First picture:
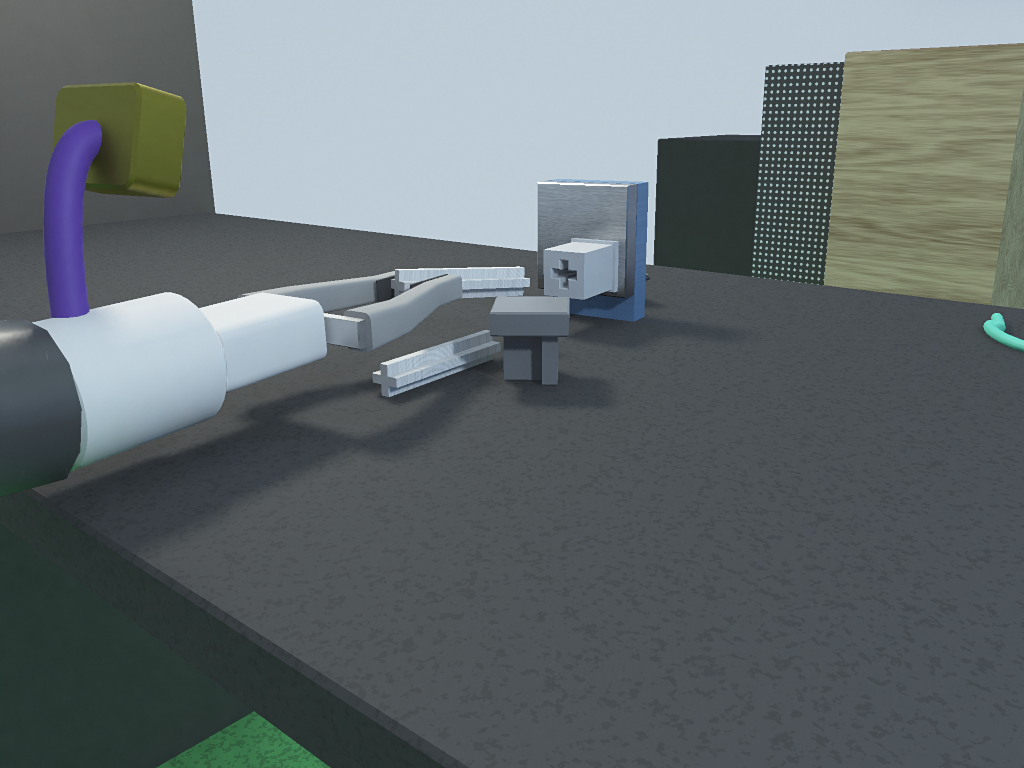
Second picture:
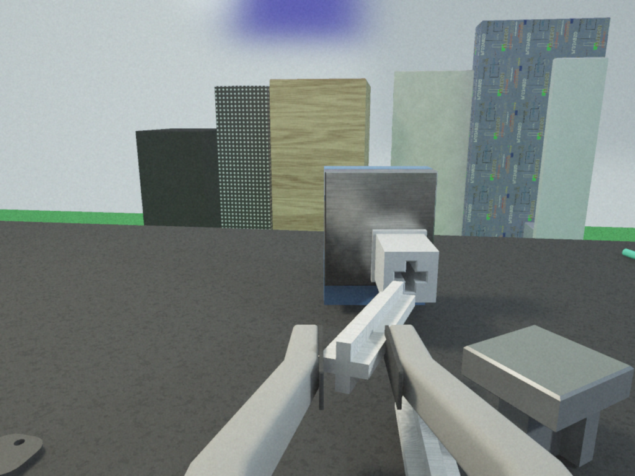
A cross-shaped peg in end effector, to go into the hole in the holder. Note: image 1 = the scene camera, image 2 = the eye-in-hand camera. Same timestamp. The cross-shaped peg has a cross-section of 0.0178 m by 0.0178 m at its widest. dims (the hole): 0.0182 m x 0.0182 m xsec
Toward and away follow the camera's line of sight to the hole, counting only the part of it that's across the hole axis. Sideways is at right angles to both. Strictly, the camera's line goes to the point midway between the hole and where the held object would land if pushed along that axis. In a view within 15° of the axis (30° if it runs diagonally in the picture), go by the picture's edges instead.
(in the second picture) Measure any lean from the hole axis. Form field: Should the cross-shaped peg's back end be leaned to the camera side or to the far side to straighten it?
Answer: The back end should be leaned 15° to the far side.
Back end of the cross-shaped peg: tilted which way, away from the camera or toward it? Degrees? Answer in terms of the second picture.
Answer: Toward the camera, 15°
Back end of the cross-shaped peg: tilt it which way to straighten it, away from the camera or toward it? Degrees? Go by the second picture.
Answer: Away from the camera, 15°
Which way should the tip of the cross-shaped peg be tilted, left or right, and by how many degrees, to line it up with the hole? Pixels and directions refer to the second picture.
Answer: Left, 16 degrees
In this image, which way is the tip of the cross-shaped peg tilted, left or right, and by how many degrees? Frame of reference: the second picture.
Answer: Right, 16 degrees
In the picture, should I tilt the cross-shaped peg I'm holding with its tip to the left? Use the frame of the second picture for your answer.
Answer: Yes
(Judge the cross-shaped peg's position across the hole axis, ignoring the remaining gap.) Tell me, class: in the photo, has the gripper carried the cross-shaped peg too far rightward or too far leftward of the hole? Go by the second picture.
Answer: It has carried it too far leftward.
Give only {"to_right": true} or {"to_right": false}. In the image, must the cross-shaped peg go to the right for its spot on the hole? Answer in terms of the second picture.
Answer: {"to_right": true}
